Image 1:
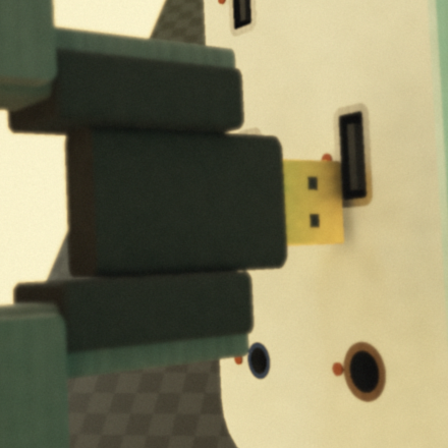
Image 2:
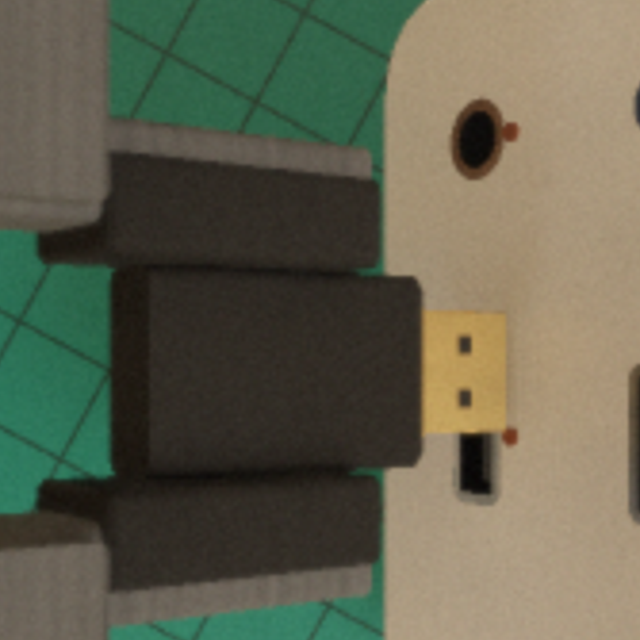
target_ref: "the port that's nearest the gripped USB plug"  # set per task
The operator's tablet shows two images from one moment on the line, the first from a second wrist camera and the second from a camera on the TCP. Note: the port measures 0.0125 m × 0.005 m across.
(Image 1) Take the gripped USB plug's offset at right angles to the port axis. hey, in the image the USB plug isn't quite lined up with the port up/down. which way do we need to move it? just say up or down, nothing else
up
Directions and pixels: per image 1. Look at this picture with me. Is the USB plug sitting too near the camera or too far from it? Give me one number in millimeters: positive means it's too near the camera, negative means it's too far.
-3 mm
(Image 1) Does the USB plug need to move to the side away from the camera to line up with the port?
No
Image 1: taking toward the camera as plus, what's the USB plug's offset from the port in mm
-3 mm
